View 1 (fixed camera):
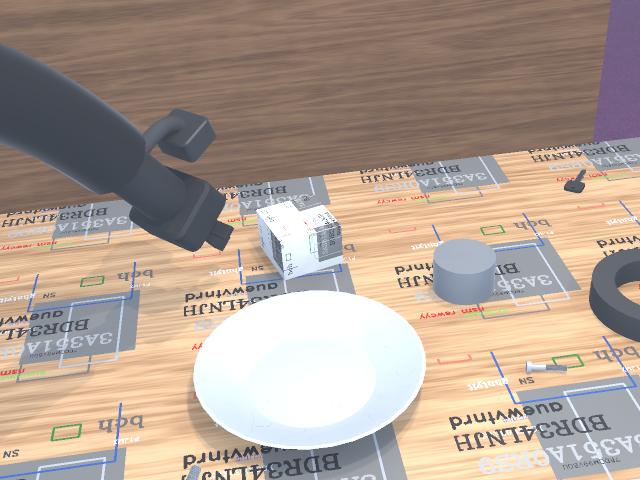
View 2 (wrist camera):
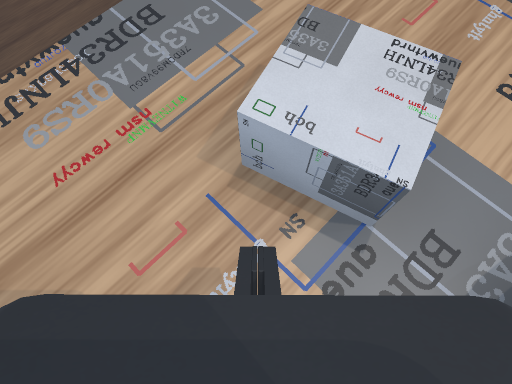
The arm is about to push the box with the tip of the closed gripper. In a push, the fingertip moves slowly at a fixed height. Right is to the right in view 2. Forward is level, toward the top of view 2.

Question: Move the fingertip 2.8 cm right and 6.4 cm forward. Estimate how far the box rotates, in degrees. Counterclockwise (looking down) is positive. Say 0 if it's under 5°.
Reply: -7

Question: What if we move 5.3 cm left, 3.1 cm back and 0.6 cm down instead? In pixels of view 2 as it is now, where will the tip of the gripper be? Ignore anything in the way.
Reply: [89, 370]

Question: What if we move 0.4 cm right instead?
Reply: [269, 268]

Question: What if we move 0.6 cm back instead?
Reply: [257, 285]

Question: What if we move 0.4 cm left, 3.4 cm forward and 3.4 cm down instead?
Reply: [249, 205]
